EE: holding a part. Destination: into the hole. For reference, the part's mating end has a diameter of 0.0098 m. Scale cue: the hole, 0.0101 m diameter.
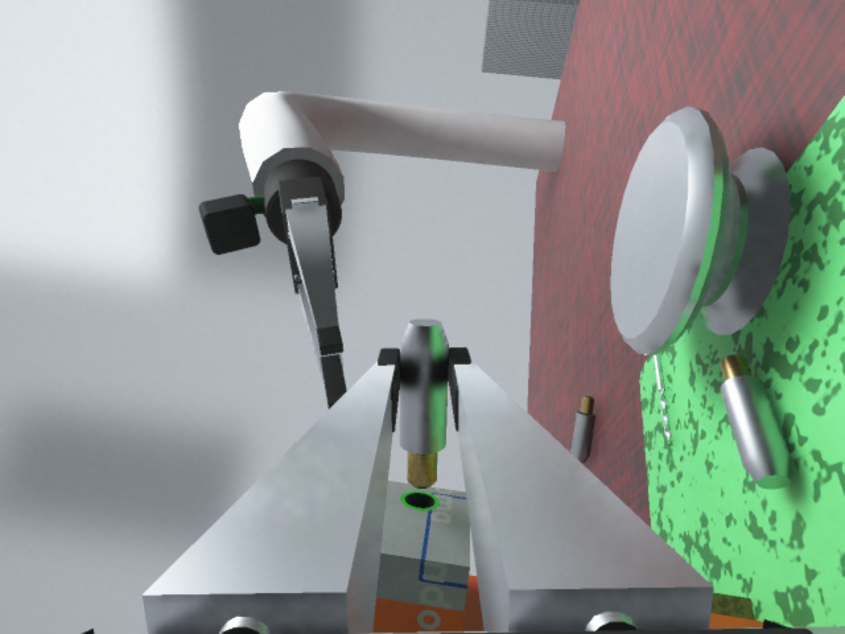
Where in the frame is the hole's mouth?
(420, 500)
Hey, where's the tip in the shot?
(421, 483)
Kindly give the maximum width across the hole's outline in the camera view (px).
31
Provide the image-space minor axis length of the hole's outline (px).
15
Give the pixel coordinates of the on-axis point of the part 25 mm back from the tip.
(423, 411)
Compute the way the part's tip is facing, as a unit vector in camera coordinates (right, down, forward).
[-0.02, 0.98, 0.22]
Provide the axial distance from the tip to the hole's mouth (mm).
6.4
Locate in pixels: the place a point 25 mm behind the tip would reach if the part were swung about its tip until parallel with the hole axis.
(430, 410)
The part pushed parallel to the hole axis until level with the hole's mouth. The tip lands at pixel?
(419, 501)
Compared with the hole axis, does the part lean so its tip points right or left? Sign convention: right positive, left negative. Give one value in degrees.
5
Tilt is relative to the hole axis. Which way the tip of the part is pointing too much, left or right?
It points too much to the right.
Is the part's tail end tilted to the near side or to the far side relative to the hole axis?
near side
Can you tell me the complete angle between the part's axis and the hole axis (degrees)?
6
